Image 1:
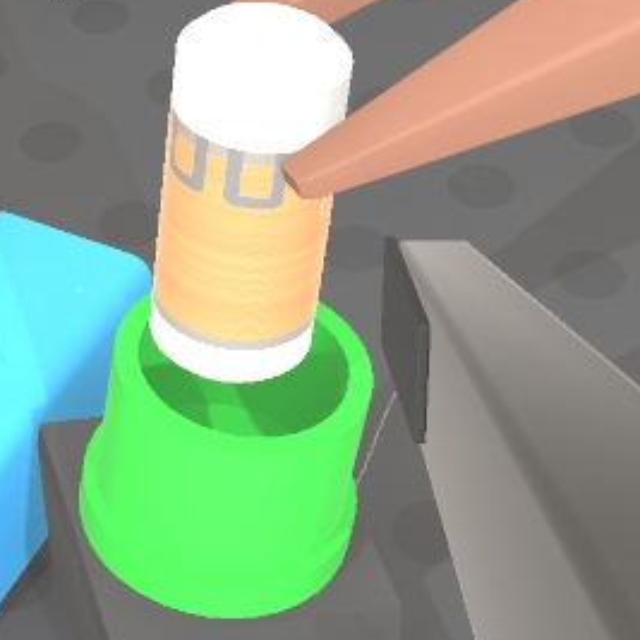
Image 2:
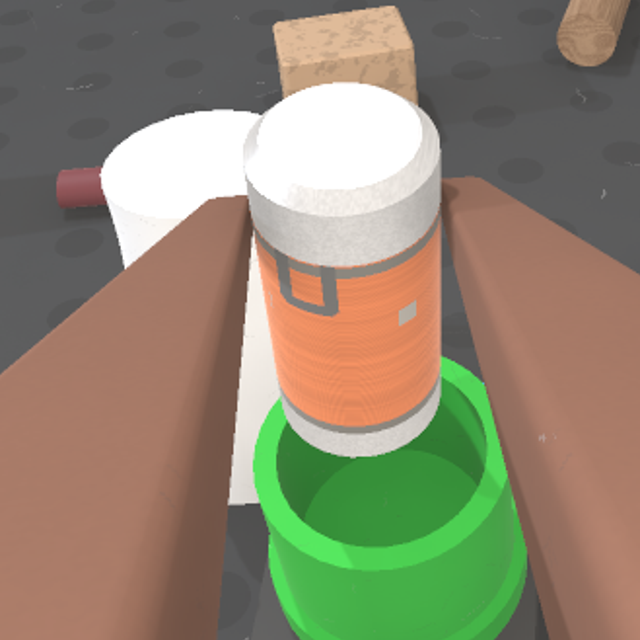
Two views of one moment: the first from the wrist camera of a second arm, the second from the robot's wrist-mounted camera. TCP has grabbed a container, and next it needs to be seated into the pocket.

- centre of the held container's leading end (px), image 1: [229, 339]
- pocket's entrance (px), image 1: [243, 360]
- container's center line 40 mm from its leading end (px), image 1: [259, 98]
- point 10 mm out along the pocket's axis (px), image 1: [254, 308]
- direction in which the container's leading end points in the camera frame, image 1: [-0.06, 0.84, 0.54]
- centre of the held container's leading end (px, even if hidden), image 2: [361, 397]
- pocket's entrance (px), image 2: [381, 449]
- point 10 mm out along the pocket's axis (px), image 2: [373, 409]
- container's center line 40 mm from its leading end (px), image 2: [344, 191]
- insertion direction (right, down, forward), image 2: [0.08, 0.70, 0.71]
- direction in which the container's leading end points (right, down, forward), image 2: [0.02, 0.72, 0.70]
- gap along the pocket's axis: 7 mm
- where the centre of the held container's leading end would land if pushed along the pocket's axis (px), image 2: [367, 425]
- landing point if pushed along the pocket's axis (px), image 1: [222, 375]
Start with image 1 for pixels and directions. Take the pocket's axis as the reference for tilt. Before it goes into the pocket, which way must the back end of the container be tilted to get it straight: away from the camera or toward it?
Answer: The back end must be tilted 3° toward the camera.
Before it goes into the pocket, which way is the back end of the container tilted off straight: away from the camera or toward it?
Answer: The back end is tilted 3° away from the camera.
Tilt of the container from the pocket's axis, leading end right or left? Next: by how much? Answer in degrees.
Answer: right, 3°
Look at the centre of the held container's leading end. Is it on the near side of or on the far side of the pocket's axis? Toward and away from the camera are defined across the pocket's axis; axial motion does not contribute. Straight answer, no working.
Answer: near side
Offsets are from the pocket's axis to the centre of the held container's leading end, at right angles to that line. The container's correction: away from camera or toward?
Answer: Away from the camera.
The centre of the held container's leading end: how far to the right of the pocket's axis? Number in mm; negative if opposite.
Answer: -3
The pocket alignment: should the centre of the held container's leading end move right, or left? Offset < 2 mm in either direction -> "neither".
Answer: right
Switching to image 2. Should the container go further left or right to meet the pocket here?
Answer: right
